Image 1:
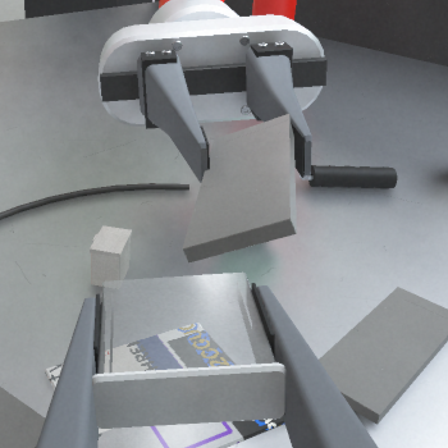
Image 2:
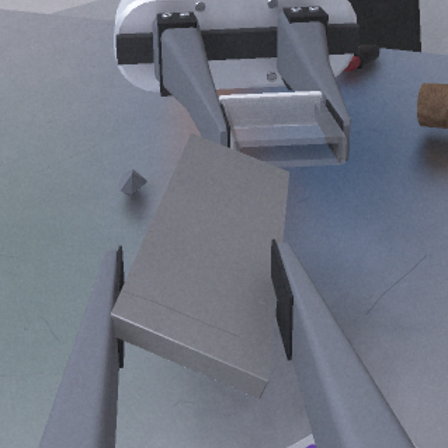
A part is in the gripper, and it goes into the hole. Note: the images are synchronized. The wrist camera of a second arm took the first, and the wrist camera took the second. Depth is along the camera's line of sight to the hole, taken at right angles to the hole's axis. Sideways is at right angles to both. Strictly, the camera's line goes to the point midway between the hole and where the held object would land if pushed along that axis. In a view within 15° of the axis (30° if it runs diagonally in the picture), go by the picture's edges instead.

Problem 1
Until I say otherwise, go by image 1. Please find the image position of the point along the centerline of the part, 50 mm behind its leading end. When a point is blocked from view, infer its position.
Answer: (248, 166)
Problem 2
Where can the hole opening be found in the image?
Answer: (174, 293)
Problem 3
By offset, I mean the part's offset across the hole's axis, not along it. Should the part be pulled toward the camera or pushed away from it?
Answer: pushed
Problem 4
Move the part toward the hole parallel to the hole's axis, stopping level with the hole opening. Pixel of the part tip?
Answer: (247, 269)
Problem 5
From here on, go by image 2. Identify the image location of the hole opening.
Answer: (289, 153)
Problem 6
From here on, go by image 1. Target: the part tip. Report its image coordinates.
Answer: (237, 241)
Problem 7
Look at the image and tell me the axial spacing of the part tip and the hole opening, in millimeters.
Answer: 13.7 mm
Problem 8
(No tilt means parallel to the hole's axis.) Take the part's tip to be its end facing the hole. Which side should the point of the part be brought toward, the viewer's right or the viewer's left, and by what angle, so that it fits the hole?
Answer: The viewer's right, 13°
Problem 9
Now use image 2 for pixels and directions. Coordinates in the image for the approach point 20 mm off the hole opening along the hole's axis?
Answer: (303, 183)
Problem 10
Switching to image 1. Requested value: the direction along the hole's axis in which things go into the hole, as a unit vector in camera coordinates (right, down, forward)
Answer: [0.00, 0.34, -0.94]
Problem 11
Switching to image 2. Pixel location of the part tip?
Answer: (237, 158)
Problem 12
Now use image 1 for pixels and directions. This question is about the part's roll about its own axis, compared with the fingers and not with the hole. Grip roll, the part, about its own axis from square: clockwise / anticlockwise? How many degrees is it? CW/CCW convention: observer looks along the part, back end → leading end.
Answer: clockwise, 21°
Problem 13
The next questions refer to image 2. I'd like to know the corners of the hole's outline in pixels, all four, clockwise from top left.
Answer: (240, 147), (339, 143), (338, 158), (240, 162)
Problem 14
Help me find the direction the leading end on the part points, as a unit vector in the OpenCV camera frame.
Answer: [0.22, -0.31, 0.92]
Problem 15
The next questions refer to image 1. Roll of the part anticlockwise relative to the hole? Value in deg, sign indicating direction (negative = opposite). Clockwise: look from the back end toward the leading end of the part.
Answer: -21
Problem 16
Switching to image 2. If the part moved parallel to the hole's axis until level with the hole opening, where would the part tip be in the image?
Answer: (231, 139)
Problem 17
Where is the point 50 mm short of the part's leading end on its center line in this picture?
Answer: (212, 253)
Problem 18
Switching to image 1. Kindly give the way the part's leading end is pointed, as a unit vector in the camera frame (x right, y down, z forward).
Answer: [-0.23, 0.36, -0.90]
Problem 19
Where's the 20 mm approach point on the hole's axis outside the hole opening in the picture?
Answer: (169, 253)
